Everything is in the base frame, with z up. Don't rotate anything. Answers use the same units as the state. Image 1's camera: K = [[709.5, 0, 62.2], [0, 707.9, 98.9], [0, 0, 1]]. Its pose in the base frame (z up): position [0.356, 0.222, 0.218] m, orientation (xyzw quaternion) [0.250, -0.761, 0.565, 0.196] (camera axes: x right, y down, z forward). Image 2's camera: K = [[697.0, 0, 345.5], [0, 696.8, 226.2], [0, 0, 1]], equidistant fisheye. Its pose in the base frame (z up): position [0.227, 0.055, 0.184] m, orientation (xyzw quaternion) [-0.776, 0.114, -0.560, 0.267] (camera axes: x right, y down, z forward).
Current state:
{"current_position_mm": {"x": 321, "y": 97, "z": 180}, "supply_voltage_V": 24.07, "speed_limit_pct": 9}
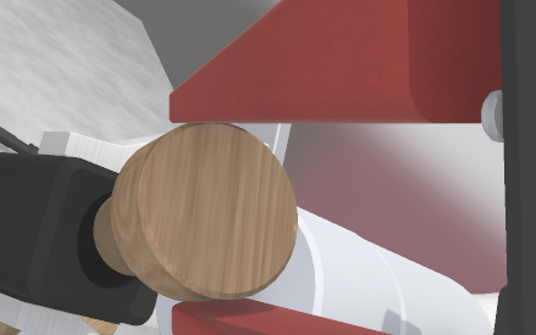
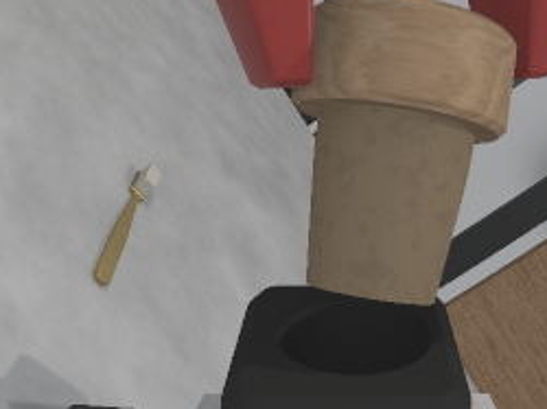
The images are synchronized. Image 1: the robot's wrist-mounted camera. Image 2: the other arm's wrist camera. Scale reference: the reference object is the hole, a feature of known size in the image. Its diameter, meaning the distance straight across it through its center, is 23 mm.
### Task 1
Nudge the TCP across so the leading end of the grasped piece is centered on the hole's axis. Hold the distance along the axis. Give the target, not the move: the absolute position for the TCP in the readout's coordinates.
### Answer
{"x": 319, "y": 97, "z": 178}

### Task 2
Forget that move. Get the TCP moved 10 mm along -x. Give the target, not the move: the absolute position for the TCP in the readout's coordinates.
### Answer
{"x": 311, "y": 97, "z": 180}
